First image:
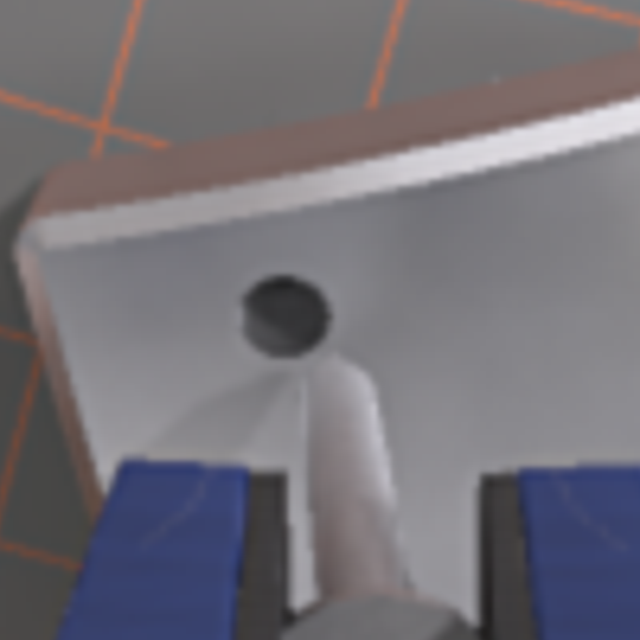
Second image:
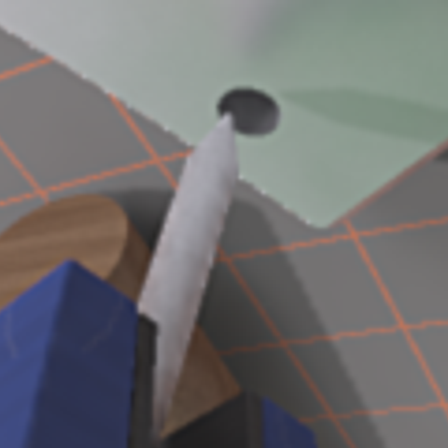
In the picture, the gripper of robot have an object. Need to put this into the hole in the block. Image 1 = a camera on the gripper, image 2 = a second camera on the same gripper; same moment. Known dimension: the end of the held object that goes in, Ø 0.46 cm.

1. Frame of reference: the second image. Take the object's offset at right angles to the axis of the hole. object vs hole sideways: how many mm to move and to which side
1.7 mm, right

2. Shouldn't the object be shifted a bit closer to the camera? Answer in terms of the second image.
No
